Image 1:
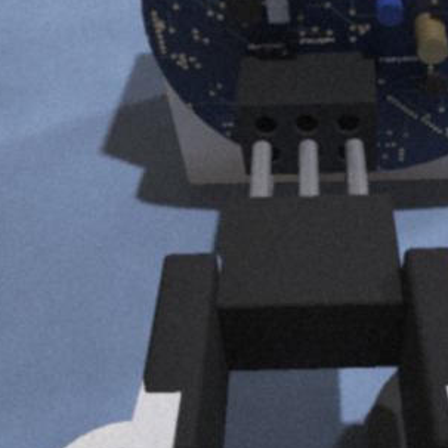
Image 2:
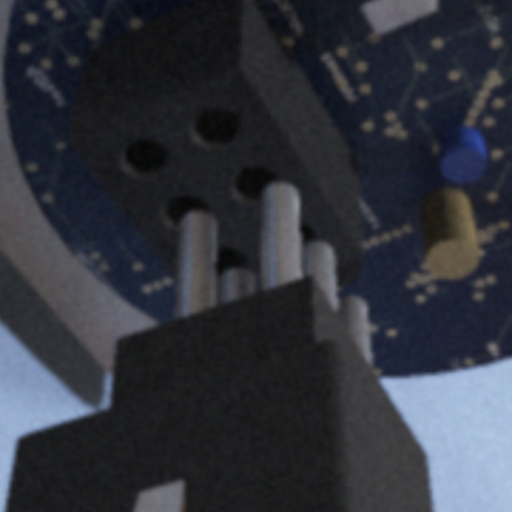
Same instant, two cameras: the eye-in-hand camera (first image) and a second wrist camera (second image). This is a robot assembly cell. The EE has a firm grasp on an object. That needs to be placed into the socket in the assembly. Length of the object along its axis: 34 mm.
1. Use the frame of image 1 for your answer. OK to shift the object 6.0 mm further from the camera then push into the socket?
No. Tilt the object's back end 2.9° to the left, pivoting on its tip. Turn it 2.9° anticlockwise, as seen from its back end. Then make that move, and push it straight in.

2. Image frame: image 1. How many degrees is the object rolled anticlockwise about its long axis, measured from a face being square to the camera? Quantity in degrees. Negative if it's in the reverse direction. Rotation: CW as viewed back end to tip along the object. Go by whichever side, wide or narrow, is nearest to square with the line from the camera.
0.0

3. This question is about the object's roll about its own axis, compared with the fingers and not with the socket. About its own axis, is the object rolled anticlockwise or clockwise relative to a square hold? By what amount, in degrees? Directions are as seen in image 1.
0.0°

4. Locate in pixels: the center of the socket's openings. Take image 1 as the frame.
(308, 140)

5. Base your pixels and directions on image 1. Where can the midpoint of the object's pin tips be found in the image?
(308, 162)

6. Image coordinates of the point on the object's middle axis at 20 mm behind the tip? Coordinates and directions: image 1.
(310, 256)

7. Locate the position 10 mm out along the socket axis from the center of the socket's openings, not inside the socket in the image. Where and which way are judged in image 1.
(306, 178)

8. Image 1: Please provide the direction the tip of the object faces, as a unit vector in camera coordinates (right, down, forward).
[-0.02, -0.62, 0.79]

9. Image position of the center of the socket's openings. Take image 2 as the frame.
(220, 200)

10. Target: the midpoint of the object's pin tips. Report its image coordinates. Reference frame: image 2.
(276, 267)

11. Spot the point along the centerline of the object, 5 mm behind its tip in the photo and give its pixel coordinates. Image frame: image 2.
(277, 307)

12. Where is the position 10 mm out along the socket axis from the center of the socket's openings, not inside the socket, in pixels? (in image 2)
(216, 269)

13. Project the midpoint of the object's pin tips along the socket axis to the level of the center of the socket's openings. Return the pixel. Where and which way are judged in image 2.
(277, 185)

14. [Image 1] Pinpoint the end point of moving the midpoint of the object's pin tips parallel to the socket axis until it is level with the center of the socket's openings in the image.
(310, 117)
